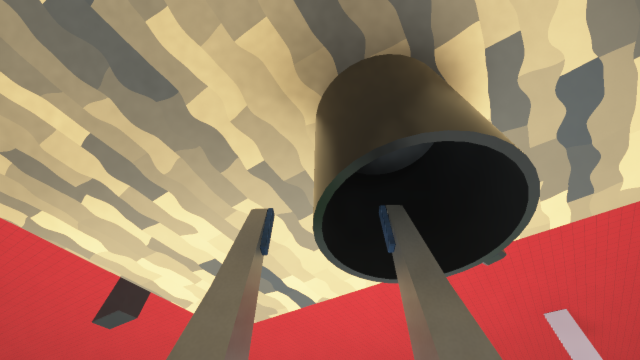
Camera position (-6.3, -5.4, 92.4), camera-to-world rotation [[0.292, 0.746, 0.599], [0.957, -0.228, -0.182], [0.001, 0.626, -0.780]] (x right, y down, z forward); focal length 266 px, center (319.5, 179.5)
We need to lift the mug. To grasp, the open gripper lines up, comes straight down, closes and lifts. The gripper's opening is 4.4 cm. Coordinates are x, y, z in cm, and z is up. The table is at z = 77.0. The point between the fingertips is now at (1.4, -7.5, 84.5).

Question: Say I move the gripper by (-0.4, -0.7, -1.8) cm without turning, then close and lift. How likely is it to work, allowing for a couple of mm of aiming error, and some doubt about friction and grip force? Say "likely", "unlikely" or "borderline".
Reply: likely
